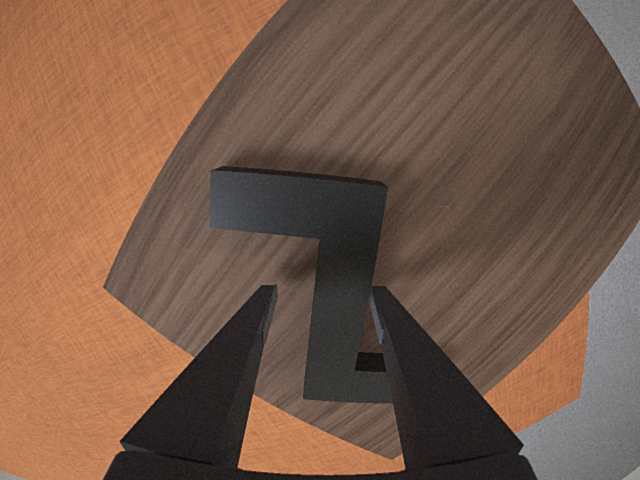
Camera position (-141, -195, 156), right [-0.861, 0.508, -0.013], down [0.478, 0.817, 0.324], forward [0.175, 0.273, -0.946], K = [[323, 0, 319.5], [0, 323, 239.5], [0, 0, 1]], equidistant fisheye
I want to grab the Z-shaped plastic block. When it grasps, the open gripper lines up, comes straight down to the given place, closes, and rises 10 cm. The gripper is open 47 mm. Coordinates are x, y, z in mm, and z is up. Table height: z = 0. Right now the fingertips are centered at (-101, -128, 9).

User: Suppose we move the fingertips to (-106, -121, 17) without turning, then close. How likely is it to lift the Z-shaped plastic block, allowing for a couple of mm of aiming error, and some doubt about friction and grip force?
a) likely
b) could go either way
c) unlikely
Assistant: b

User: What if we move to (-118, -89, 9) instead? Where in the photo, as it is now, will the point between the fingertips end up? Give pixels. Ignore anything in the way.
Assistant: (386, 330)

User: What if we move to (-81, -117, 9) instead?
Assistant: (302, 322)

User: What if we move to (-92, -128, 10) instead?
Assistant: (309, 300)
